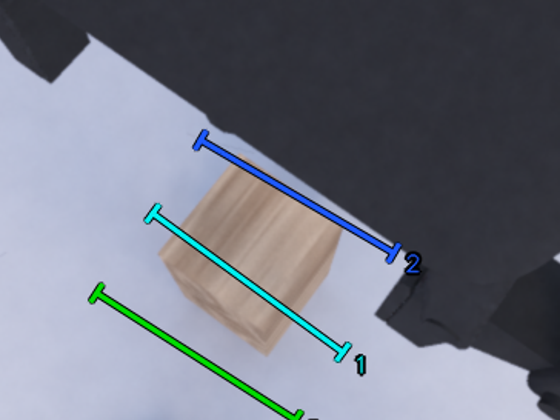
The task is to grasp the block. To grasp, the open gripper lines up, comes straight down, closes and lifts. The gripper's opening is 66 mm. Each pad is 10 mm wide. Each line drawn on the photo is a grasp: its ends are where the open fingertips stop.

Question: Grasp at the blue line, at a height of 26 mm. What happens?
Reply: A finger catches its edge, and pushes it aside.
